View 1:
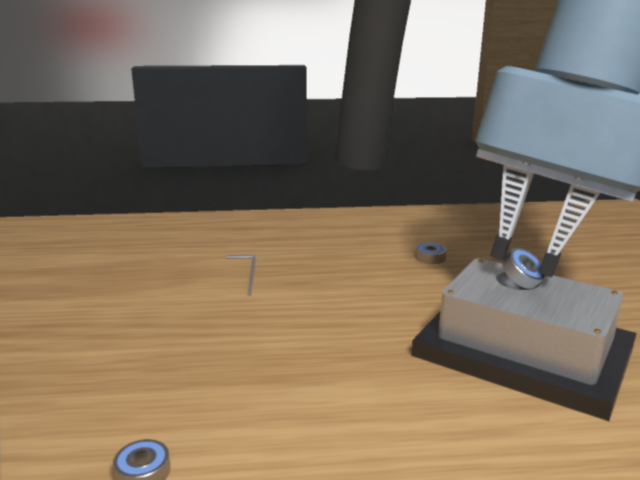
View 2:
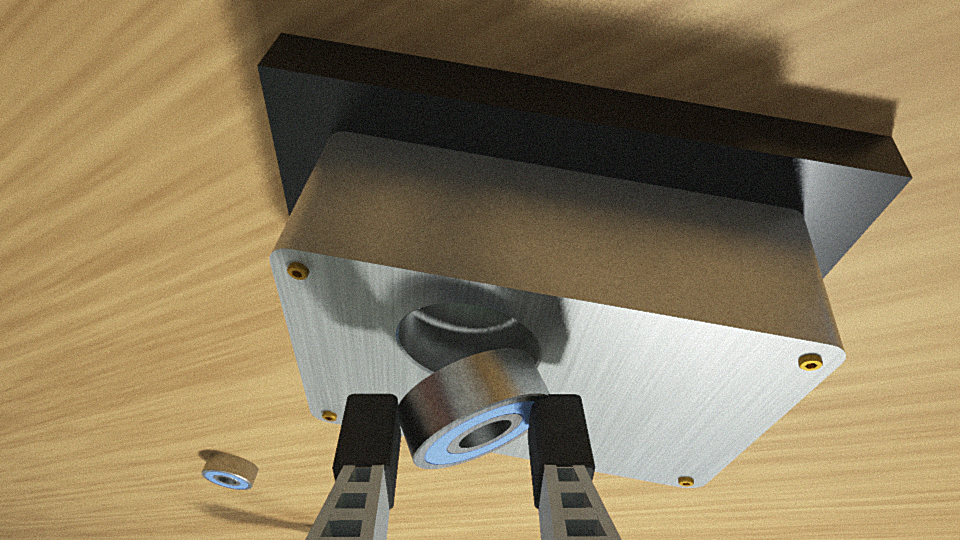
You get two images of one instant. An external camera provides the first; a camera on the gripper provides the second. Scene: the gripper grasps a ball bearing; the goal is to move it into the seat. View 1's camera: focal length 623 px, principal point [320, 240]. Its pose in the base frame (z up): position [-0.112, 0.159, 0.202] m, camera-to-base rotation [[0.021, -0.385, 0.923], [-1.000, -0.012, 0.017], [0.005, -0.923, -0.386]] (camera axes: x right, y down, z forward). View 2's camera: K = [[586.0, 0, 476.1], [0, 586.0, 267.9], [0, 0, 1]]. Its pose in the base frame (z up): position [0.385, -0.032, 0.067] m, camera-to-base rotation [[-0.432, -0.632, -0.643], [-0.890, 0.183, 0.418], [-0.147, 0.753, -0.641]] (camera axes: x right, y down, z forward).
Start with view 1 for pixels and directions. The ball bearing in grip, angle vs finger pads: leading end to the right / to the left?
left
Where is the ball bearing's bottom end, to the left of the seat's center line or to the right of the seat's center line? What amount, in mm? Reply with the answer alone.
0.5 mm right
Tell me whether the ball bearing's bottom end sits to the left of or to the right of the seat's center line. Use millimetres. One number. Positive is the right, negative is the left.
0.5
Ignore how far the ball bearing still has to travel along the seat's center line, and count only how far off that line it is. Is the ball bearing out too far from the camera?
No
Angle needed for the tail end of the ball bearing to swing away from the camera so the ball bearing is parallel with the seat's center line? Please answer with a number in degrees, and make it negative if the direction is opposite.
12
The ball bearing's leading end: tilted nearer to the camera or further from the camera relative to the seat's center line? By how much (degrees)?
12° further
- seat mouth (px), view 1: [517, 280]
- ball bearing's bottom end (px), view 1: [519, 272]
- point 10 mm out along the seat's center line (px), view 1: [519, 267]
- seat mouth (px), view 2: [468, 348]
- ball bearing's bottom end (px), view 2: [466, 388]
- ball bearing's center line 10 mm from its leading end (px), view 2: [485, 433]
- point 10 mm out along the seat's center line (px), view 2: [460, 390]
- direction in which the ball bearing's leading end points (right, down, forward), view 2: [-0.38, -0.77, 0.51]
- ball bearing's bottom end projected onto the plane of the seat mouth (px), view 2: [472, 355]
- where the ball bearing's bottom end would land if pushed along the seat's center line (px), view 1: [518, 282]
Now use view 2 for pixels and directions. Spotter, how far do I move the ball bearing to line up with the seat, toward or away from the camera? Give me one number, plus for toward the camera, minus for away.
+2.6 mm
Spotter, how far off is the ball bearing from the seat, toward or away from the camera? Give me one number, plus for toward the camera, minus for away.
-2.6 mm
